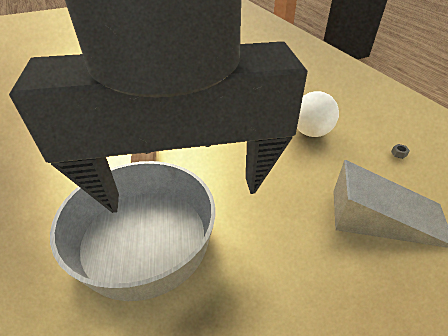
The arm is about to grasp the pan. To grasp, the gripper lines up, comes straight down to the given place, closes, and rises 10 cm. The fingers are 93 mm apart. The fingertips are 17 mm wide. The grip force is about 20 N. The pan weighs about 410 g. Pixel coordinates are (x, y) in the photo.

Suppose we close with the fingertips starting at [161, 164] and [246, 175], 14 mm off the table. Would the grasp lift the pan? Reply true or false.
false
